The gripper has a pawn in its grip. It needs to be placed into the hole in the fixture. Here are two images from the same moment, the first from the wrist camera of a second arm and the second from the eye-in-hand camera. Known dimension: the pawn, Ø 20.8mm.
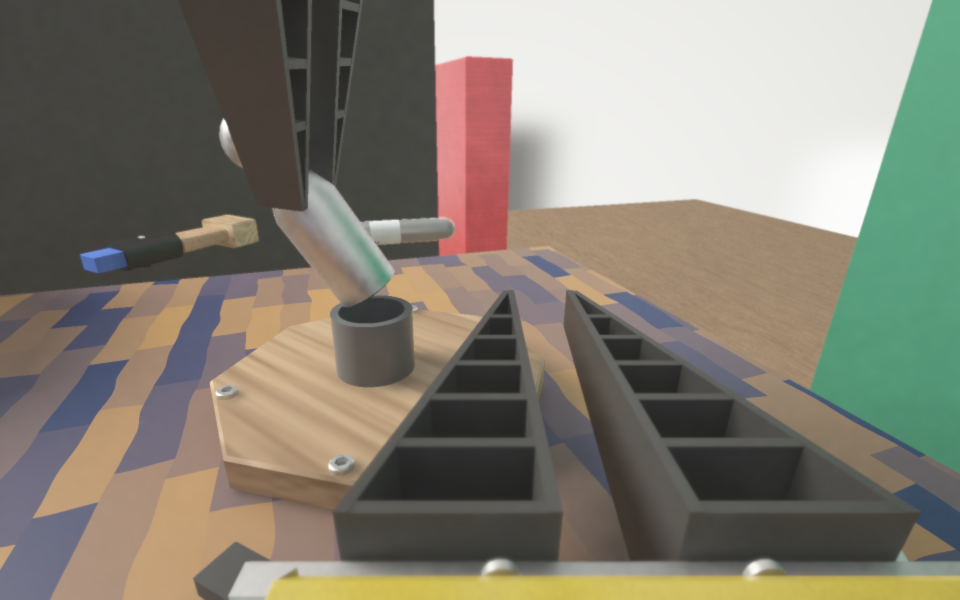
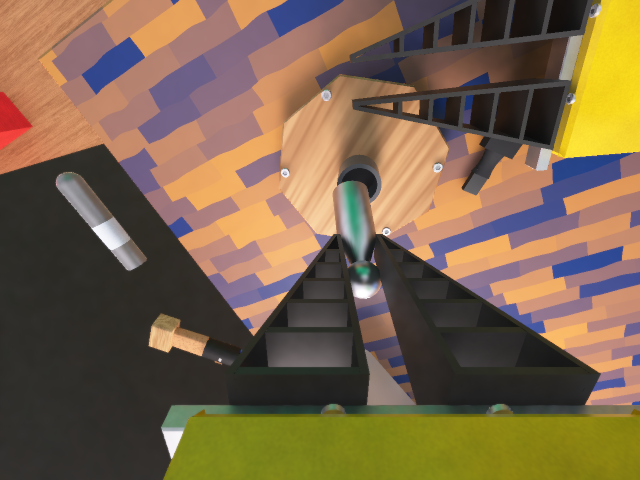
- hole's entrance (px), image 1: [371, 309]
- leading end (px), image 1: [369, 288]
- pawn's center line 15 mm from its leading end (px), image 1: [341, 252]
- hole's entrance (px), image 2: [359, 185]
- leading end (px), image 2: [350, 192]
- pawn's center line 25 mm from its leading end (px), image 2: [355, 227]
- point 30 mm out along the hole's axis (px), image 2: [360, 205]
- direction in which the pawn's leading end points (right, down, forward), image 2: [-0.06, -0.86, 0.51]
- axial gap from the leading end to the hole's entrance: 5.6 mm
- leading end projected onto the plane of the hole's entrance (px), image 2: [350, 188]
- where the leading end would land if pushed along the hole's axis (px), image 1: [370, 303]
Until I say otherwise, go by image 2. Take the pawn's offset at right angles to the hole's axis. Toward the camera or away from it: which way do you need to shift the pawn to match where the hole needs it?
Toward
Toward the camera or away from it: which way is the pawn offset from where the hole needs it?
Away
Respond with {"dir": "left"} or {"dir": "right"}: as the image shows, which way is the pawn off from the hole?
{"dir": "left"}
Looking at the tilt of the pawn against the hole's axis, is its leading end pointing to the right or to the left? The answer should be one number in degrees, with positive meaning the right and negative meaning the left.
-6
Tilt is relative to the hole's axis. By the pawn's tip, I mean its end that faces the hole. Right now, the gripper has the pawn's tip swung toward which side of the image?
Left
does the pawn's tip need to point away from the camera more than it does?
yes
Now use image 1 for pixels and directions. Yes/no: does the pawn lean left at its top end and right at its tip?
yes
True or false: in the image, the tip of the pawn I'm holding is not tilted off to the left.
True
